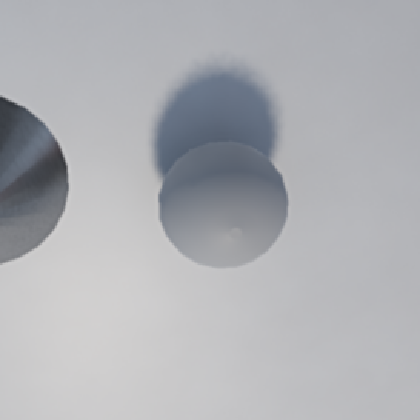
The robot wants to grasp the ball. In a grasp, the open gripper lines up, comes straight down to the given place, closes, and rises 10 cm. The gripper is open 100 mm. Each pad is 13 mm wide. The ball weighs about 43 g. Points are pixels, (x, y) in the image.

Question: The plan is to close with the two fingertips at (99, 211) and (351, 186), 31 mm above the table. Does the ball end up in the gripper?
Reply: Yes
